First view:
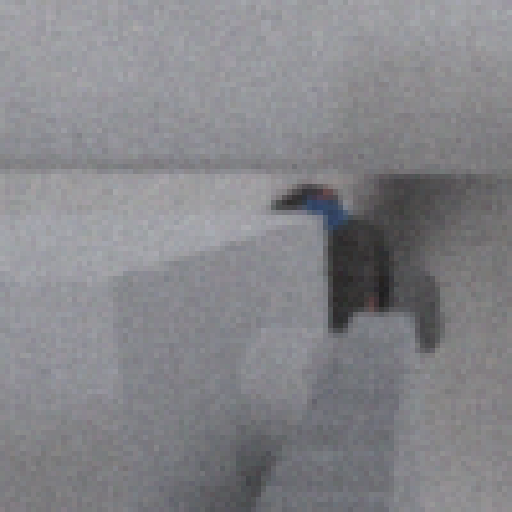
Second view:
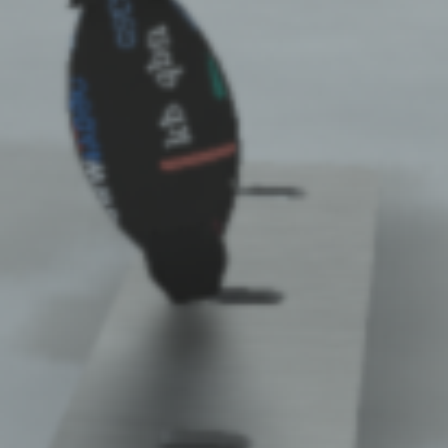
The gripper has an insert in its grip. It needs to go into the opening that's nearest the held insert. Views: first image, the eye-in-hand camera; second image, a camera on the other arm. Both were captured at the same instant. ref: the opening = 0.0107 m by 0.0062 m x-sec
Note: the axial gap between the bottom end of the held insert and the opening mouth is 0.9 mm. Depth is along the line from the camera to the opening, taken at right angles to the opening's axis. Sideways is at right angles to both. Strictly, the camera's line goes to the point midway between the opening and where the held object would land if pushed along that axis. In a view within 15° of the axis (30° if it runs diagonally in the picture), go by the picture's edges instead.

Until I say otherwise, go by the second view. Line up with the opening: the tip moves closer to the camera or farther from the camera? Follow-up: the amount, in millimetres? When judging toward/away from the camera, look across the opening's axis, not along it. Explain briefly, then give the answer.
The second view: tip at [195, 297], opening at [242, 296]
The first view: tip at [371, 267], opening at [413, 312]
Let g be the gap along the axis, d the offset away from the second view's camera, and s the offset to the right in the second view
s ≈ -5.9 mm
In the second view it looks -0.3 mm out along the axis: 0.94 g + 0.33 d = -0.3
In the first view it looks -6.0 mm across the axis (right is positive): 0.82 d + 0.58 s = -6.0
Solving: g = 0.8 mm, d = -3.1 mm
So: 3.1 mm farther

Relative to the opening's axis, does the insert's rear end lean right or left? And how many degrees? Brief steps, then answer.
Tip at [195, 297]
30 mm back along its center line: [140, 67]
If it were straight, that would be at [195, 62]
The difference has a component of 55.2 px left
At about 8.16 px/mm, that's 55.2 / 8.16 = 6.8 mm
Its rear end leans asin(6.8 / 30) = 13° that way, so its tip points right
So: 13° left

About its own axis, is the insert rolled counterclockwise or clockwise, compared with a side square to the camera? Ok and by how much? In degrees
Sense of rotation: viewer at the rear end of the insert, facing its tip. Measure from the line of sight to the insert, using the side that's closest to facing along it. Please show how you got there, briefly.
Across its tip, its midline runs from [172, 301] to [219, 293]
Square to the camera, that would run from [172, 303] to [219, 292]
So it's rolled about 11° clockwise
So: 11° clockwise

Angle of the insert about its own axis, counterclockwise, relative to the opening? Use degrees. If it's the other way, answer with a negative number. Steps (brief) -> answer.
Across its tip, its midline runs from [172, 301] to [219, 293]
Matched to the opening, that would run from [172, 301] to [219, 293]
So it's rolled about 0°
So: 0
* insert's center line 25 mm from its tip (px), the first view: [306, 301]
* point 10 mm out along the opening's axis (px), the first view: [394, 348]
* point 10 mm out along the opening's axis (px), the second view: [242, 219]
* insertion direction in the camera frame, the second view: [0.02, 0.99, 0.16]
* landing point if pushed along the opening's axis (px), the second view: [195, 304]
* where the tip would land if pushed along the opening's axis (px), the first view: [373, 265]
